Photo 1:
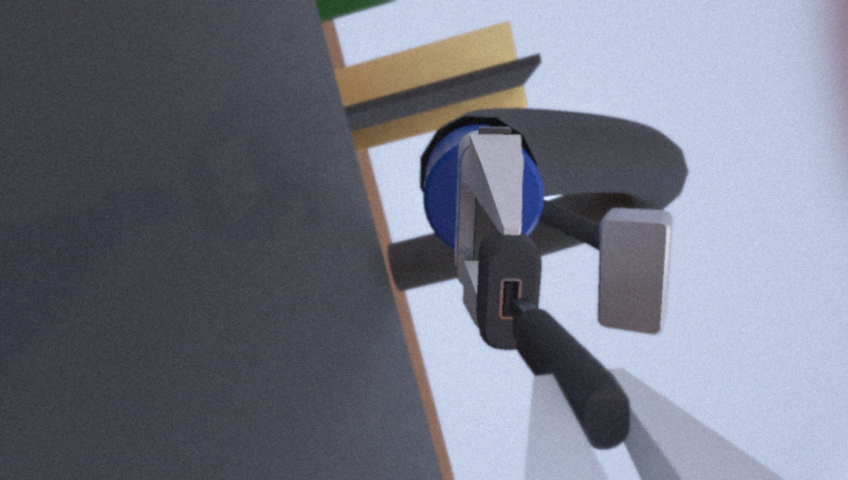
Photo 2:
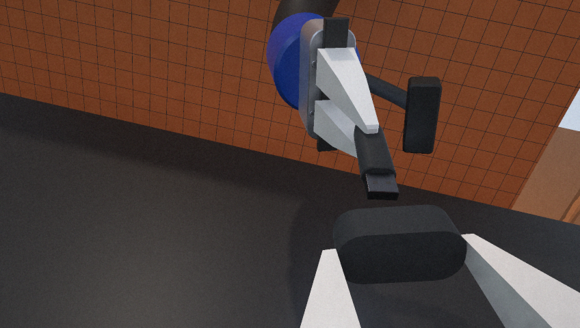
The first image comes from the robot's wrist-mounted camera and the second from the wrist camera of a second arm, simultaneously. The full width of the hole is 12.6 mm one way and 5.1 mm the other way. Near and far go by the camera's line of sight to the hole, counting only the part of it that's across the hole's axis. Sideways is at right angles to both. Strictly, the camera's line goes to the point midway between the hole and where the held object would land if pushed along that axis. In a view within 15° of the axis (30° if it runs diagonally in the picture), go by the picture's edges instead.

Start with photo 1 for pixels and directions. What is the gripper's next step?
Swing the grasped object's back end 10° to the left, pivoting on its tip. Twist it 5° clockwise, as seen from its back end. Move the grasped object 0.8 mm to the left and 2.1 mm further from the camera. Then guide it straight in.

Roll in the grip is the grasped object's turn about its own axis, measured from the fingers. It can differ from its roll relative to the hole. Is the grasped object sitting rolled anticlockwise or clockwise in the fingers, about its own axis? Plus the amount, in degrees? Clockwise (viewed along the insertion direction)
0°
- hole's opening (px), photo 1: (510, 299)
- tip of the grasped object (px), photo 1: (519, 317)
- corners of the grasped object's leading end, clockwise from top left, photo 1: (511, 298), (526, 296), (528, 336), (512, 338)
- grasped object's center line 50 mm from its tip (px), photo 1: (601, 412)
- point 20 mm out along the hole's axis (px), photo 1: (519, 325)
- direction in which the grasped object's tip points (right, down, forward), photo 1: [-0.13, -0.21, 0.97]
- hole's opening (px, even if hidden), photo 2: (389, 226)
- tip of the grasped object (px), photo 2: (383, 196)
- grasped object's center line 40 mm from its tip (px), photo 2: (370, 141)
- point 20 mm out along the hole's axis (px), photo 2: (377, 195)
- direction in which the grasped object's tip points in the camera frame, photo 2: [-0.06, 0.59, -0.80]
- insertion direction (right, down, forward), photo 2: [-0.01, 0.45, -0.89]
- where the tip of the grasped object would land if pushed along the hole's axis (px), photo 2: (395, 226)
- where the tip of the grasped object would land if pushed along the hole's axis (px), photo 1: (510, 292)

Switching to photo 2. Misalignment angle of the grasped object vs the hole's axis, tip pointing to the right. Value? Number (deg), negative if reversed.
-6

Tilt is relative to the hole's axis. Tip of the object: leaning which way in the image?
Left
